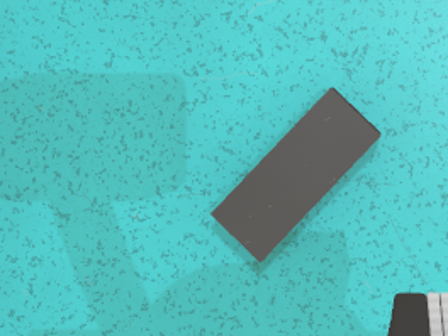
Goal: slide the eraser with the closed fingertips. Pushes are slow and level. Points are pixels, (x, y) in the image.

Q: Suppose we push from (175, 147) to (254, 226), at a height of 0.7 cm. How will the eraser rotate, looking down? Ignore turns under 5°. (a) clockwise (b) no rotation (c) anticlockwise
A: c
